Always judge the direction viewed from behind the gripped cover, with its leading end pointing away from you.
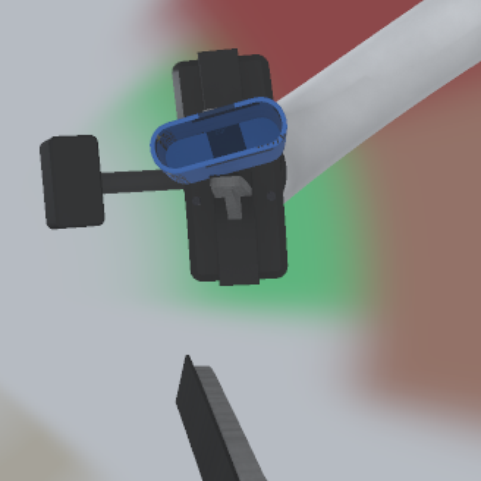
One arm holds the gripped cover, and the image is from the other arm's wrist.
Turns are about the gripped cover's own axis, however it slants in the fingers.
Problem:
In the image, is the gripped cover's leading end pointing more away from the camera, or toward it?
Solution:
Toward
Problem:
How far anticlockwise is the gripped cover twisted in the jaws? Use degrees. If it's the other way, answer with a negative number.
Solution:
-11
